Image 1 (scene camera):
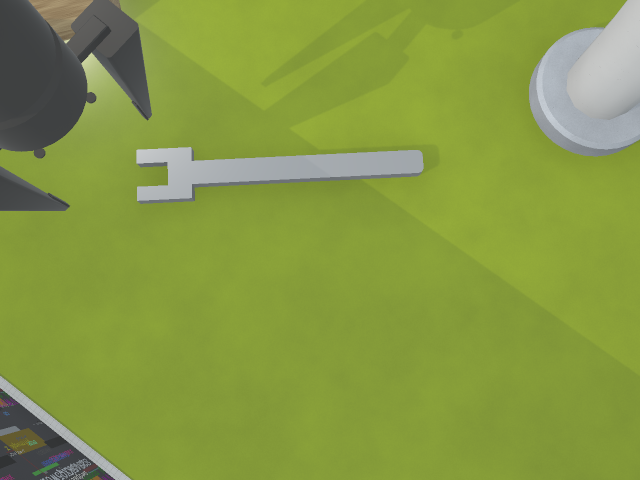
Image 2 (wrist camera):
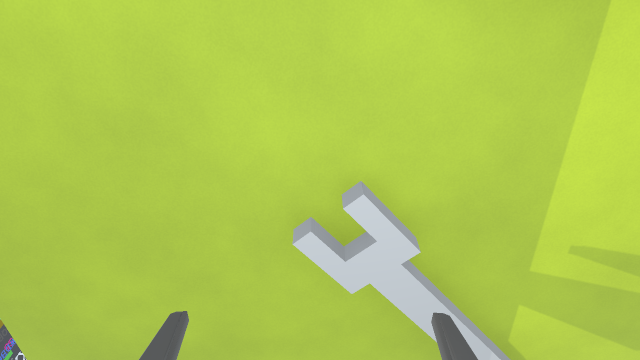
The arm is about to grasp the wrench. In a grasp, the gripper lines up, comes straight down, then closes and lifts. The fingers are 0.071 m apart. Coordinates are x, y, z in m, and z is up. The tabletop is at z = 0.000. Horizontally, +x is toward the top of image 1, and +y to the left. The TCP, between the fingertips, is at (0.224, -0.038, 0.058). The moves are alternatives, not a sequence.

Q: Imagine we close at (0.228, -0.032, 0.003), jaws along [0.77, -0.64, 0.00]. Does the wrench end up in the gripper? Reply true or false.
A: false

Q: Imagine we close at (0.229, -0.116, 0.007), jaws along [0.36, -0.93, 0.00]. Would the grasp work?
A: No

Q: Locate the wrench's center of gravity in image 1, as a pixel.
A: (267, 170)

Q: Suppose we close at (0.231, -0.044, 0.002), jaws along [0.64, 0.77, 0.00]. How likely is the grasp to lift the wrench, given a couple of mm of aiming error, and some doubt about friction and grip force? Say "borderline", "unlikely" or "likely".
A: unlikely

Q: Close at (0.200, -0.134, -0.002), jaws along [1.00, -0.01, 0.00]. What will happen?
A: A finger hits the wrench on the way in.

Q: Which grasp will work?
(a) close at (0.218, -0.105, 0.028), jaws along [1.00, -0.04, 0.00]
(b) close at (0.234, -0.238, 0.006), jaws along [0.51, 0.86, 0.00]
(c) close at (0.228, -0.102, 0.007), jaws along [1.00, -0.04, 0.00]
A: (c)
